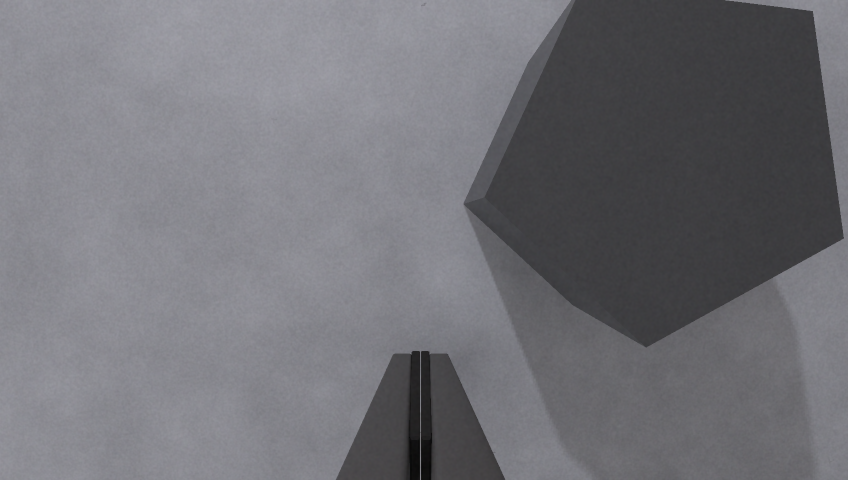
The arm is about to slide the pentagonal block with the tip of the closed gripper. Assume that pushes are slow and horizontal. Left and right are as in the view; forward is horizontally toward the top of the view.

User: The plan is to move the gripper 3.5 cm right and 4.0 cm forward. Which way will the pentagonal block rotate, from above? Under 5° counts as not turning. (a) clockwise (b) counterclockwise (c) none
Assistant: c
